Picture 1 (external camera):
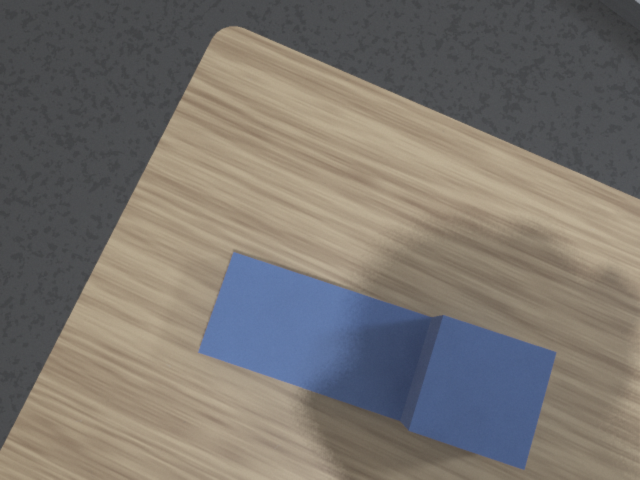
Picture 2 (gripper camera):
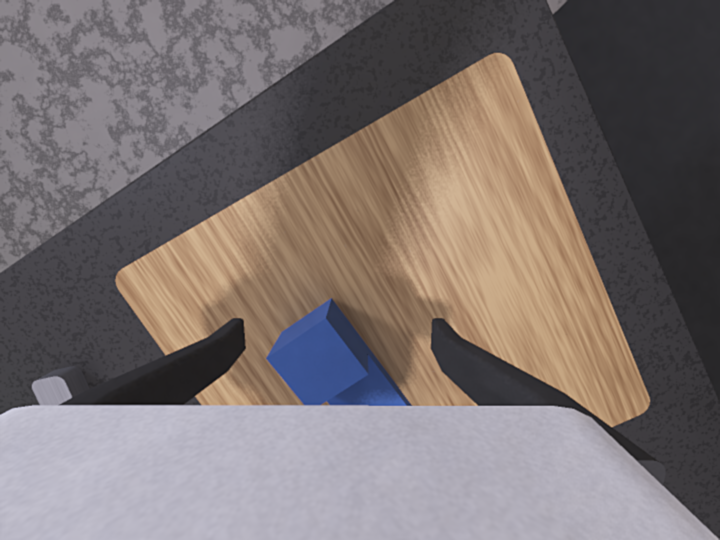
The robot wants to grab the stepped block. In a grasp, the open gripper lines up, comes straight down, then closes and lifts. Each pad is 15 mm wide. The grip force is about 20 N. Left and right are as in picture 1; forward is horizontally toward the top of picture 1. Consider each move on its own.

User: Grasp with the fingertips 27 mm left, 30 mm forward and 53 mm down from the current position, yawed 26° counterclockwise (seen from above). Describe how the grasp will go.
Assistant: It's held firmly, and lifts cleanly.

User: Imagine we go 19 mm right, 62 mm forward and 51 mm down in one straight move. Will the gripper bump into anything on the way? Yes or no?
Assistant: Yes
